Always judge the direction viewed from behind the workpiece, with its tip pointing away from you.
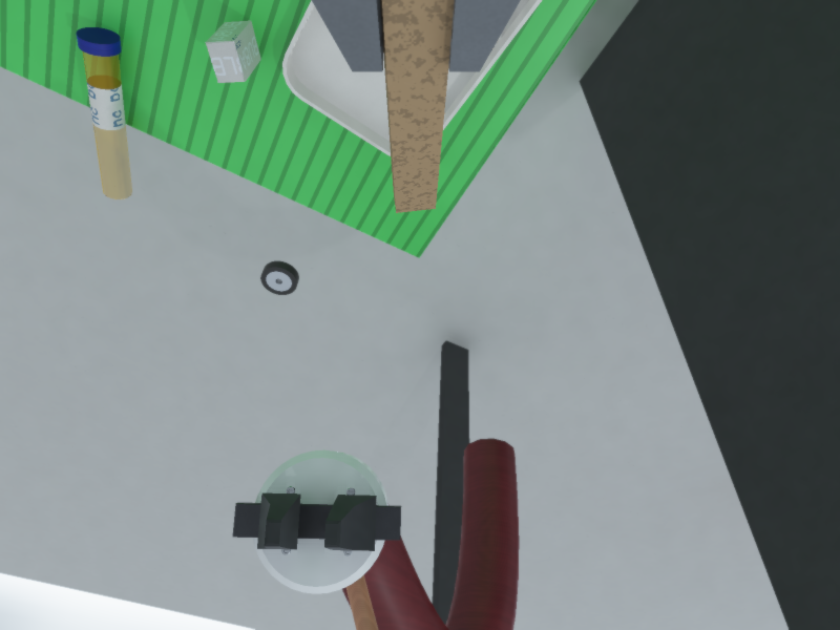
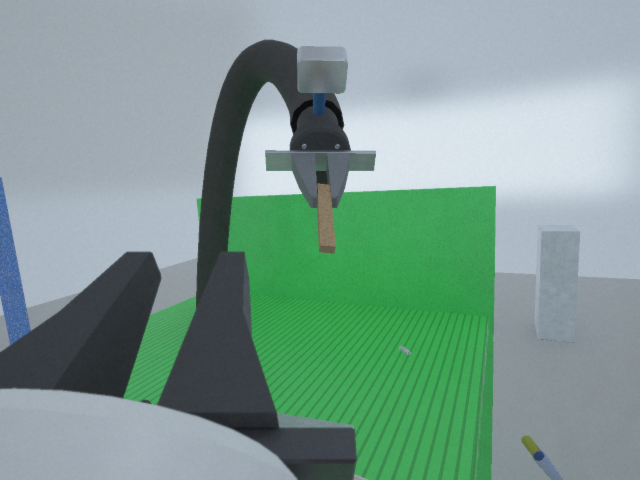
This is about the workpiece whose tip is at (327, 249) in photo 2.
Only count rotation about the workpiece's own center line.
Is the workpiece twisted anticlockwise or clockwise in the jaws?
anticlockwise
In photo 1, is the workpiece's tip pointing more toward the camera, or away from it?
away
